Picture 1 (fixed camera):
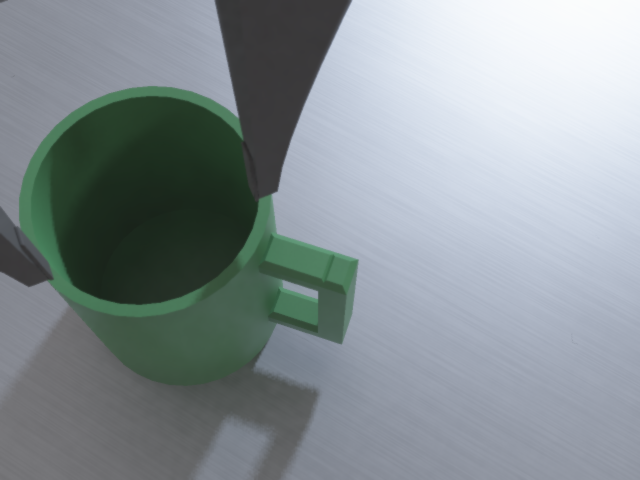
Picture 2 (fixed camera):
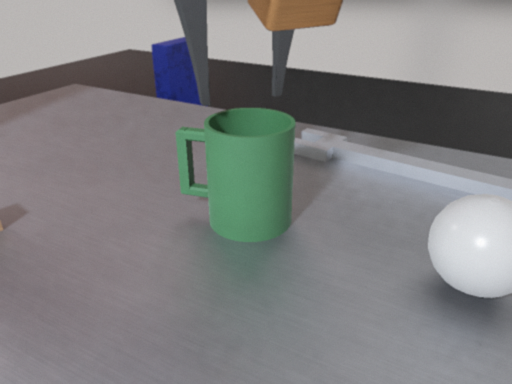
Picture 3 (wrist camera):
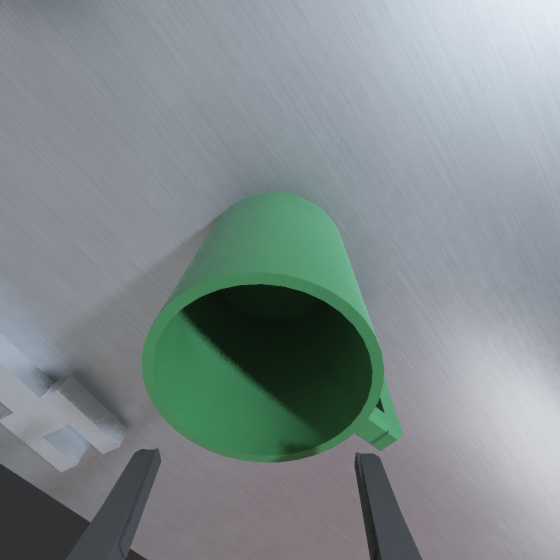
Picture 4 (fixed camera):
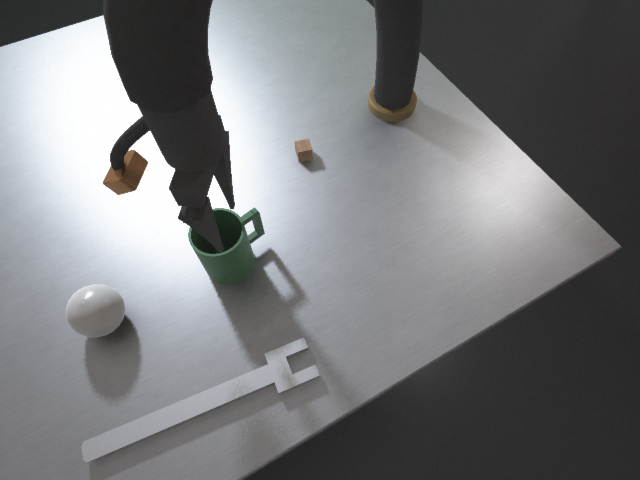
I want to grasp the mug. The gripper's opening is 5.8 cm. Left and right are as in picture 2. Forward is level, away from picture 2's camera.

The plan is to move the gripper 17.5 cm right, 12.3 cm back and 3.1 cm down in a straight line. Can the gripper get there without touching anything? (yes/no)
yes
